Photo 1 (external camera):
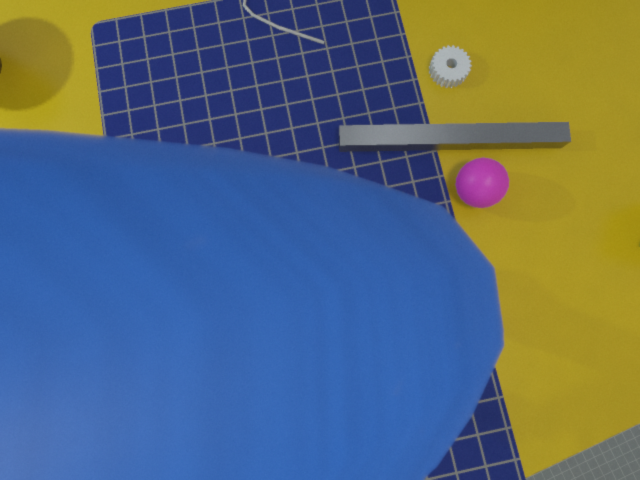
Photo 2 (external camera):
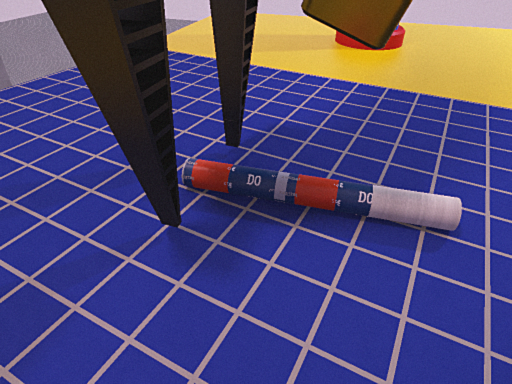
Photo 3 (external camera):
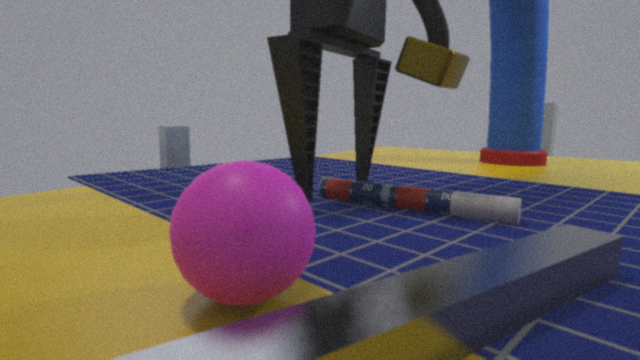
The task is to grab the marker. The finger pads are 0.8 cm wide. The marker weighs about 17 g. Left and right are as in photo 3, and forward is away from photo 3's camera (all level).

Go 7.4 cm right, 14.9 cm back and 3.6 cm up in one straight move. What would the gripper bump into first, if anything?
Nothing
